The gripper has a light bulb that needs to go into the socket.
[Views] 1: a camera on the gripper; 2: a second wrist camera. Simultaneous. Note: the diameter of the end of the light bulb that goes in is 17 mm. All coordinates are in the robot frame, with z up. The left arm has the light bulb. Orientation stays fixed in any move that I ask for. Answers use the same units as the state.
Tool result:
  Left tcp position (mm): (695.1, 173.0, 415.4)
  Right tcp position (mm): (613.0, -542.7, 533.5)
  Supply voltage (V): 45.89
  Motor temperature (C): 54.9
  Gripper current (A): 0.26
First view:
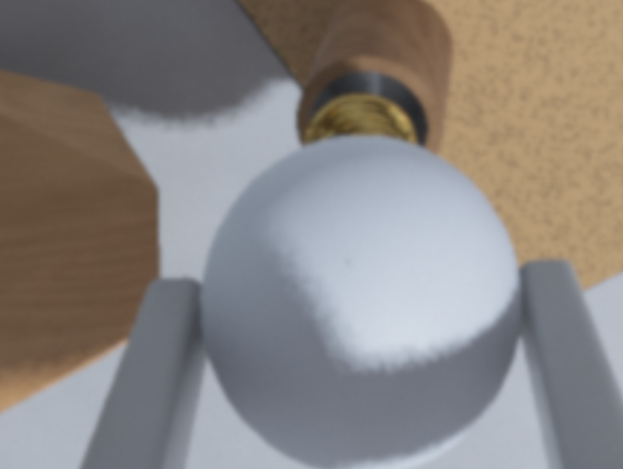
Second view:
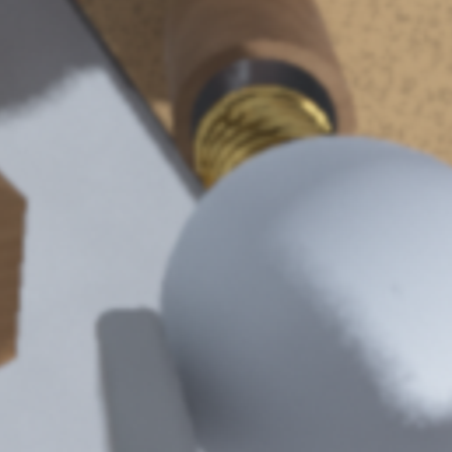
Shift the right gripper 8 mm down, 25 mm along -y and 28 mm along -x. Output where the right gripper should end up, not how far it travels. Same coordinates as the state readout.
(585.0, -567.7, 525.5)

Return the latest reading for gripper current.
0.26 A
